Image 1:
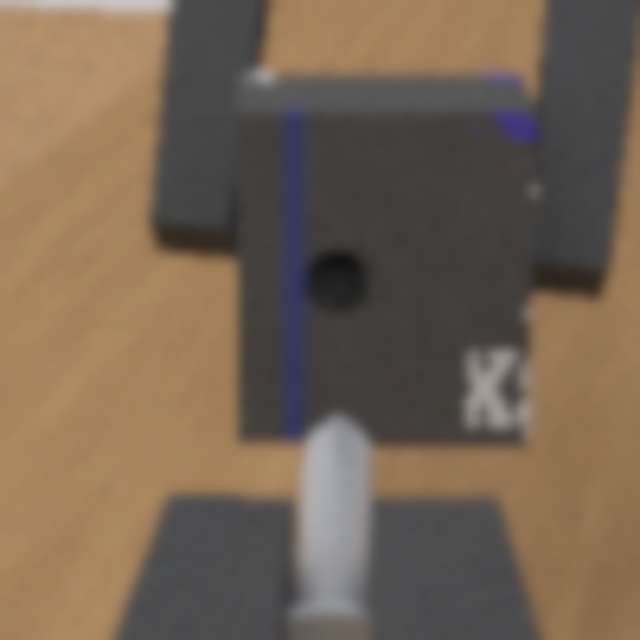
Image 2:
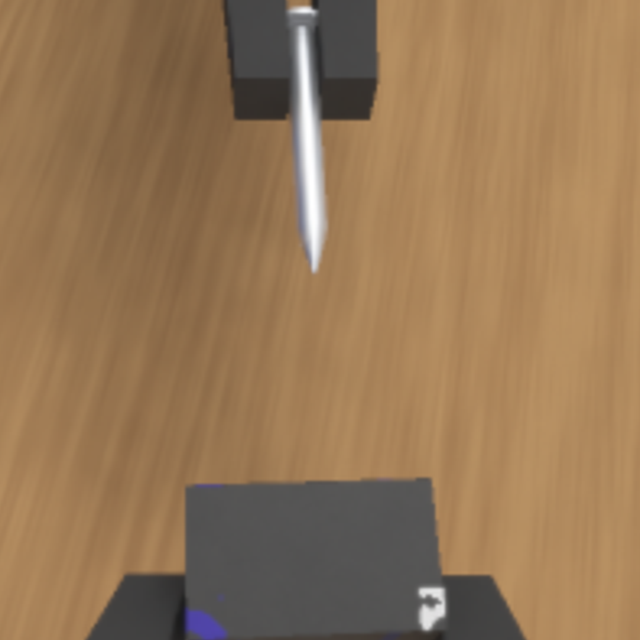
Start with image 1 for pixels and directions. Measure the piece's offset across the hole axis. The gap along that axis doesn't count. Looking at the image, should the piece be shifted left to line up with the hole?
Yes
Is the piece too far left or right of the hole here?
right
